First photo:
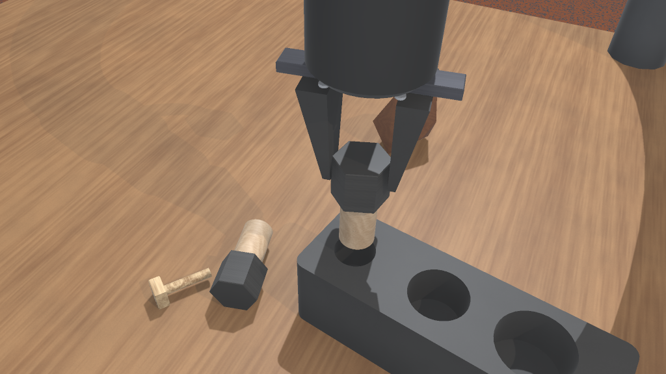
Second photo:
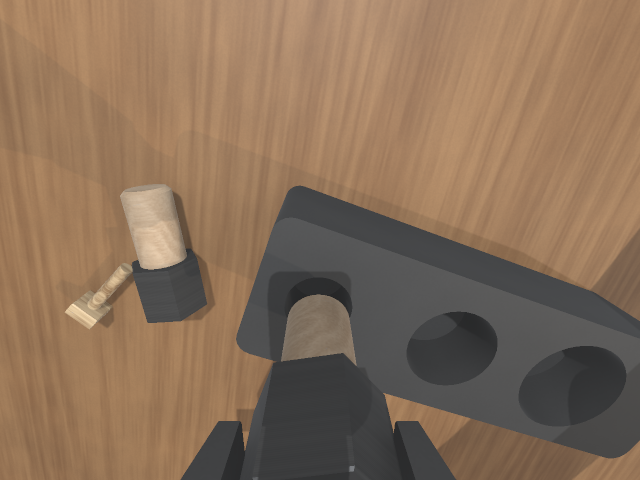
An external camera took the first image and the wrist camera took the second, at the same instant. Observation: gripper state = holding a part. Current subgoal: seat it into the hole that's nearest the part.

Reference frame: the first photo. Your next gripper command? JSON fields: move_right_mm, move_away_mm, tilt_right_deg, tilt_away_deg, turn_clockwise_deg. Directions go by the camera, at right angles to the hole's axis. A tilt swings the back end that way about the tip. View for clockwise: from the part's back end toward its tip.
{"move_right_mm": -0.3, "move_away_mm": -1.5, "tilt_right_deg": 0, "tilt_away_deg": 0, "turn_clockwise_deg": 0}
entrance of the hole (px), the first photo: [355, 250]
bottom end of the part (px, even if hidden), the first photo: [356, 238]
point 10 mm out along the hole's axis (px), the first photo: [355, 239]
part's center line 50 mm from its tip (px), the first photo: [361, 176]
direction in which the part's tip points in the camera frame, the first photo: [-0.02, 0.73, 0.68]
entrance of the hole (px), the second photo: [318, 307]
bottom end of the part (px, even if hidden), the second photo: [318, 318]
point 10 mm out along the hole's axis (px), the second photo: [318, 323]
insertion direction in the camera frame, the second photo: [0.00, -0.35, 0.93]
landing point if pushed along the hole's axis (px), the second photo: [318, 304]
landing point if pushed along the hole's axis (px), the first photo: [355, 248]
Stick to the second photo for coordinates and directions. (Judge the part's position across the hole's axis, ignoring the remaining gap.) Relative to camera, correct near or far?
Far
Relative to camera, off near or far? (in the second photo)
Near
